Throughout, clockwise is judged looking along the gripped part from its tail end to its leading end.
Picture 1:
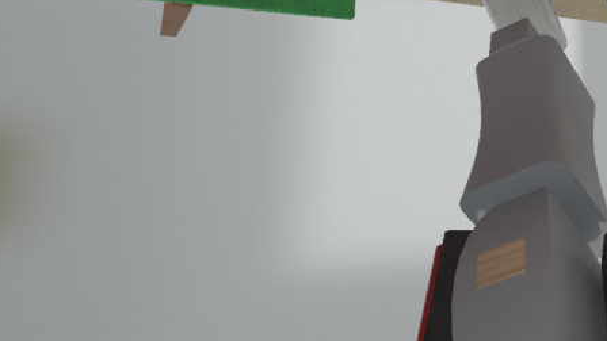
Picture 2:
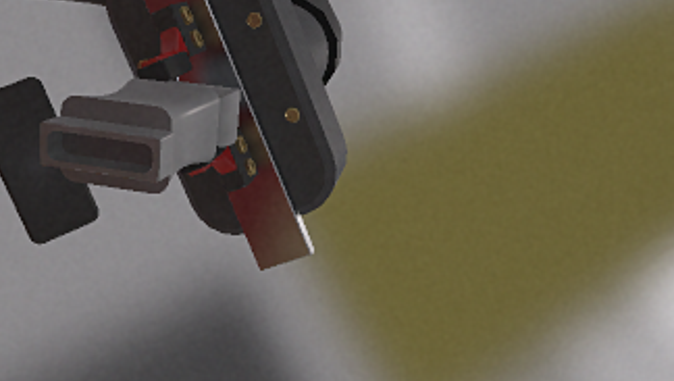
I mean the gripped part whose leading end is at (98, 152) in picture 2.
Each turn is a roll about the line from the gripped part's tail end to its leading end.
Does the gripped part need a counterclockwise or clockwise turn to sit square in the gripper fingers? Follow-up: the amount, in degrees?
28° clockwise
